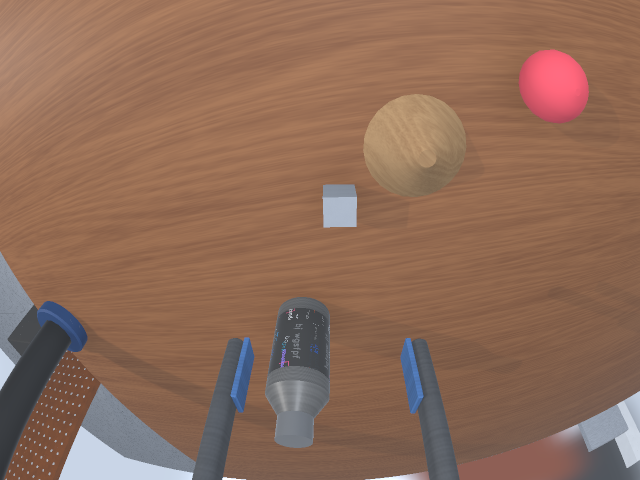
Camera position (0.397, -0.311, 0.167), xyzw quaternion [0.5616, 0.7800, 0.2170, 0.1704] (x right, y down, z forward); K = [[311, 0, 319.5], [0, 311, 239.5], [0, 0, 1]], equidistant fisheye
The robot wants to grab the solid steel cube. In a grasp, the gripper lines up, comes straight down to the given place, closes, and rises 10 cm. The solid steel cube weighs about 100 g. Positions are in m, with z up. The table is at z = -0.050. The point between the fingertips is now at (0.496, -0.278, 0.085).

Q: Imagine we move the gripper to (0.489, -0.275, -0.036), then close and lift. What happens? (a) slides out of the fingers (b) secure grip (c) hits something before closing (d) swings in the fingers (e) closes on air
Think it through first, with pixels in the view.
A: Open fingertips: (289, 207) and (377, 207)
Their height above the table: 0.014 m
Way in: clear.
The fingers overlap it by 0.009 m from their tips.
Width at the pads: 0.022 m
Once gripped, the pads press on it head-on.
Weight: about 100 g
Center of mass: (339, 205), 0.000 m horizontally from the middle of where it's gripped
The pads can hold that.
Answer: b
